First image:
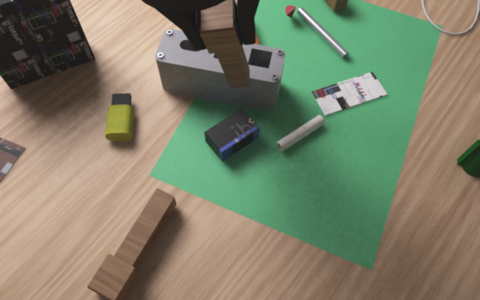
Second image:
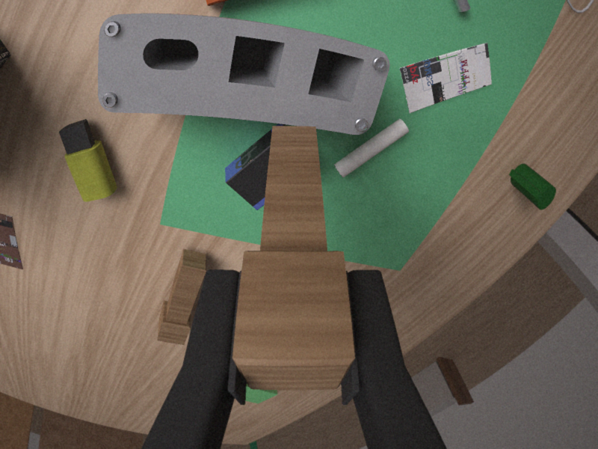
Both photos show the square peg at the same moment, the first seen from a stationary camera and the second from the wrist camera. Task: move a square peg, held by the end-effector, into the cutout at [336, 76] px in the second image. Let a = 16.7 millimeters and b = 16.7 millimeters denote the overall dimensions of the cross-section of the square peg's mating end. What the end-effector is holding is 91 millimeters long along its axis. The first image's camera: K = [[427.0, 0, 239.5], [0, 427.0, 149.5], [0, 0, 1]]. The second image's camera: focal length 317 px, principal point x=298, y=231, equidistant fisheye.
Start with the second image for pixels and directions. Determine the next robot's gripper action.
Swing the square peg's tail end 11° right and 9° up in the image, pivoting on its tip. Turn it 13° clockwise, as seen from its tail end. Move the square peg 18.0 mm right and 26.4 mm up in the image. Then guide it straight in.
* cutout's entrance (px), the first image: x=260, y=58
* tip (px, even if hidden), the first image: x=240, y=78
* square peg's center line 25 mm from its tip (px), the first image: x=235, y=64
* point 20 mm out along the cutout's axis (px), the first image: x=261, y=42
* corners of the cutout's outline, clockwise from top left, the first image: x=251, y=48, x=272, y=52, x=268, y=68, x=247, y=64
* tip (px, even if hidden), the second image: x=294, y=143
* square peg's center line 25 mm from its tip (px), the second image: x=293, y=182
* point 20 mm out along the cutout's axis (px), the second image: x=354, y=88
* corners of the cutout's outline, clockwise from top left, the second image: x=319, y=48, x=364, y=59, x=351, y=102, x=308, y=94
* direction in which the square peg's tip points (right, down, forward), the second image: [-0.01, -0.75, 0.66]
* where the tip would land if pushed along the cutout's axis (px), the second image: x=292, y=139
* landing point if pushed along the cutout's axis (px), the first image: x=240, y=82
